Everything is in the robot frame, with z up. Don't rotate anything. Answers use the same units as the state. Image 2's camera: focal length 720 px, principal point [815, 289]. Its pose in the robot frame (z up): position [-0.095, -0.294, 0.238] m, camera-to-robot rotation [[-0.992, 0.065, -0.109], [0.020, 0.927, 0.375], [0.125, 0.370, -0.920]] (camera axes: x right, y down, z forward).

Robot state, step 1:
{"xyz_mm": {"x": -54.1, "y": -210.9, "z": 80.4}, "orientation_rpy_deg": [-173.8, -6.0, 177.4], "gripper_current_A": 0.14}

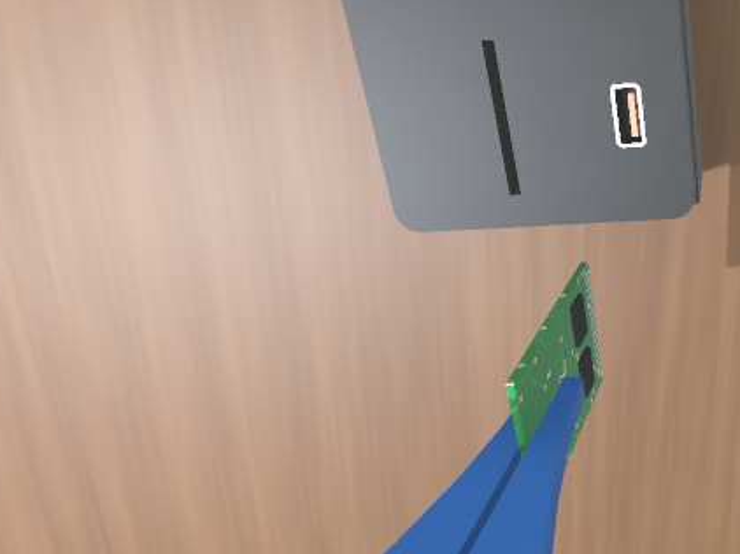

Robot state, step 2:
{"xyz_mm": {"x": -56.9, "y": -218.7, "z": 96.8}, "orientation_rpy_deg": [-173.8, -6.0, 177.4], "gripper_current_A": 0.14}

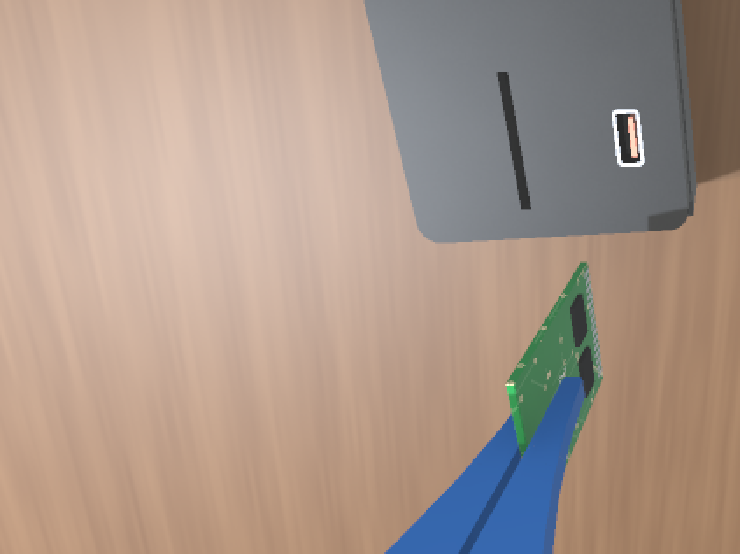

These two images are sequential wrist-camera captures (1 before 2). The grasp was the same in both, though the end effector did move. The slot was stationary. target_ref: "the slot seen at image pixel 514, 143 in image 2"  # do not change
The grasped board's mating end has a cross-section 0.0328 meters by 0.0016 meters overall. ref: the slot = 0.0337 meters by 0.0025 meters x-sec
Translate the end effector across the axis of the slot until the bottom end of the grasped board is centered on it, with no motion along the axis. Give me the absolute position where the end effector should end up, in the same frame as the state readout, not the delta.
{"x": -40.5, "y": -259.5, "z": 96.8}
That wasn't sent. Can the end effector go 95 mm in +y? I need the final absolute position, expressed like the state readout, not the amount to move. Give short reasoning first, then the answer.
Now at {"x": -56.9, "y": -218.7, "z": 96.8}
Move by {"x": 0.0, "y": 95.0, "z": 0.0}
x: -56.9 + 0.0 = -56.9
y: -218.7 + 95.0 = -123.7
z: 96.8 + 0.0 = 96.8
Final answer: {"x": -56.9, "y": -123.7, "z": 96.8}
